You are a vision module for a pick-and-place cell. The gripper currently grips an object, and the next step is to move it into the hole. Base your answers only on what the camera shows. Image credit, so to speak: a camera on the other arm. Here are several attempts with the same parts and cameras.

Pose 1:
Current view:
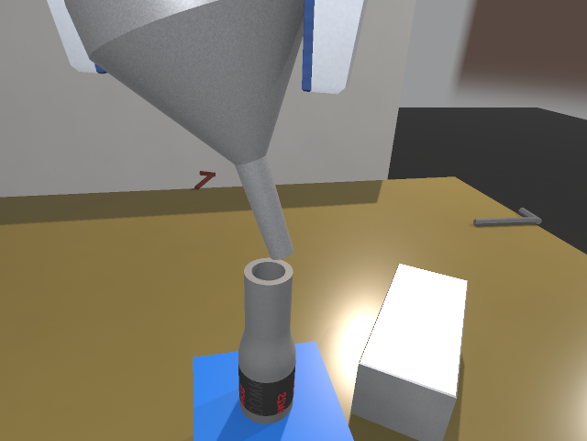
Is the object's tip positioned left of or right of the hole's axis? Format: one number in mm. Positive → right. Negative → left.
+3.7
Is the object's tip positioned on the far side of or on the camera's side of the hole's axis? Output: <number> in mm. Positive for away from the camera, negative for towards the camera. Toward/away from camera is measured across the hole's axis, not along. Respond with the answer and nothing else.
-2.4
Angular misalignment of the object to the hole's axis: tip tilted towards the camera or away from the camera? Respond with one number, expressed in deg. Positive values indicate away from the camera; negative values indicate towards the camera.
-5
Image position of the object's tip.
(282, 253)
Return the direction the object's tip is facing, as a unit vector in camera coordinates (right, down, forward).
[0.28, 0.89, 0.37]

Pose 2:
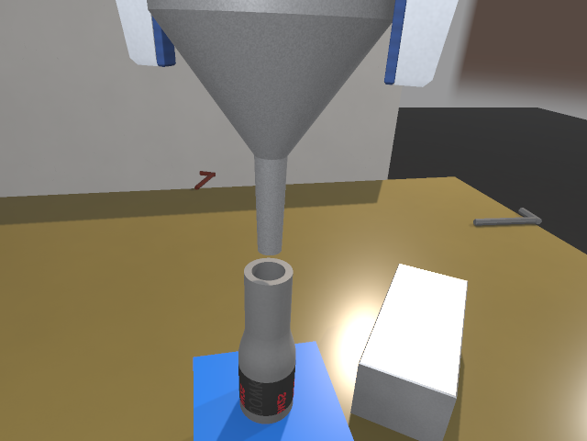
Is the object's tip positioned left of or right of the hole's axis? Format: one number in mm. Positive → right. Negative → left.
+0.2
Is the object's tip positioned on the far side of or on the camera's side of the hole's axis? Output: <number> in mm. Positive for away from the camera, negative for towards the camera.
+0.3
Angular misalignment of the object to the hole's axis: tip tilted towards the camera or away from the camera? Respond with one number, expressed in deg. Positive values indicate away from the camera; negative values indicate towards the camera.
0
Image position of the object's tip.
(269, 249)
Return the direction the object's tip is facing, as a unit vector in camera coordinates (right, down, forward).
[-0.04, 0.89, 0.46]

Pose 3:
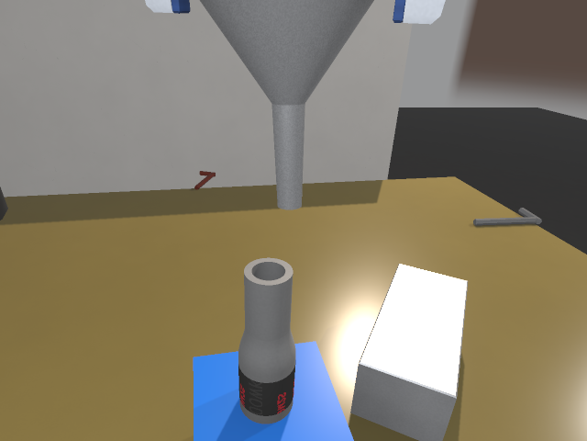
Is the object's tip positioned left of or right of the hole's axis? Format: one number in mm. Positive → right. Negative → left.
+5.4
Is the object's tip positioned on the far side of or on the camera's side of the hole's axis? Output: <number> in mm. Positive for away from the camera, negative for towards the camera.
+5.0
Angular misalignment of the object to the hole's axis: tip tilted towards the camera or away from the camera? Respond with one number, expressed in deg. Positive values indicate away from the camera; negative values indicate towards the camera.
-4
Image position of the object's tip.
(289, 205)
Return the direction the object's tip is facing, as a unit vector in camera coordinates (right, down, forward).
[0.01, 0.92, 0.40]

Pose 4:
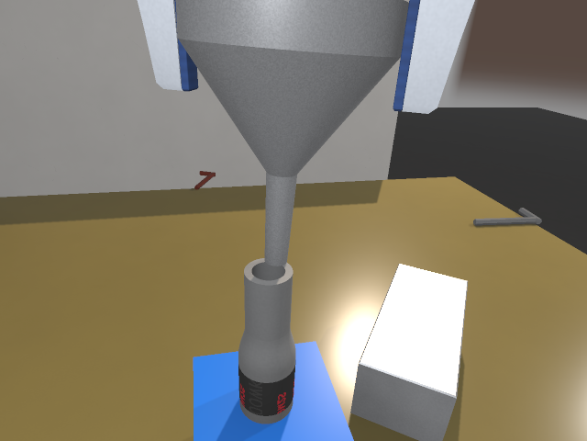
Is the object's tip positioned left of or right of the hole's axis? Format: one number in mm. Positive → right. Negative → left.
+2.1
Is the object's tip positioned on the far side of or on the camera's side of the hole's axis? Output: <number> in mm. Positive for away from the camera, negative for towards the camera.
+4.4
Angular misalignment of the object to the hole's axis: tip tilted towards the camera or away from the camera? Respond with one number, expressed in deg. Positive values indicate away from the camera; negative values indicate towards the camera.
-1
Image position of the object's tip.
(275, 260)
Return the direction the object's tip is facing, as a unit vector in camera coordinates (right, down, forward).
[-0.08, 0.90, 0.44]

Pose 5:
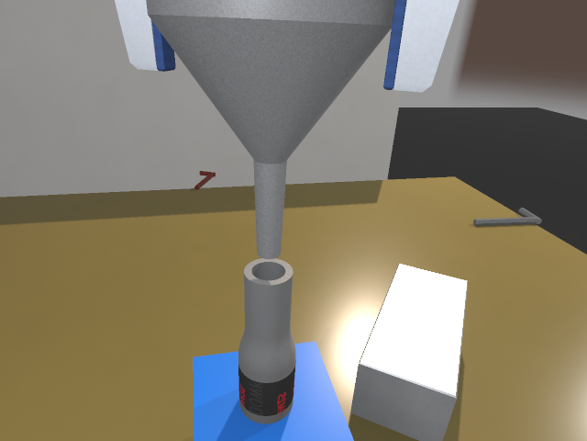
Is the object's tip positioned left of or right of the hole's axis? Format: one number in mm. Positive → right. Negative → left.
0.0
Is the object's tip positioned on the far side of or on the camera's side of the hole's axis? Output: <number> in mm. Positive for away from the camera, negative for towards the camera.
0.0
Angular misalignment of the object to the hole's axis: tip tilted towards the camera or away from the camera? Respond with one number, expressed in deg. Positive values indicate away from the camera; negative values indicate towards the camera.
0
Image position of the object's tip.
(268, 253)
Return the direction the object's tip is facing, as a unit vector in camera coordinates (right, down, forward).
[-0.04, 0.89, 0.46]
